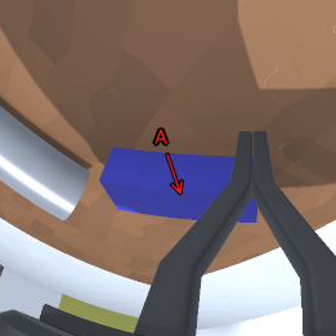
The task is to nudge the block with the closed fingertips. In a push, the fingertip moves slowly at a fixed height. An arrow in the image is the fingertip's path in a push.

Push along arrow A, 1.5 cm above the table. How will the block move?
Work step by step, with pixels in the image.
The push goes from [167, 154] to [180, 192].
In the image, it goes mostly down.
The center of mass is at [182, 188]. Projected to the push's height, it's at [181, 195].
The push's line passes through the center of mass.
Pushing down, through the center of mass, slides it with almost no turn.
Answer: It slides along with almost no turn.
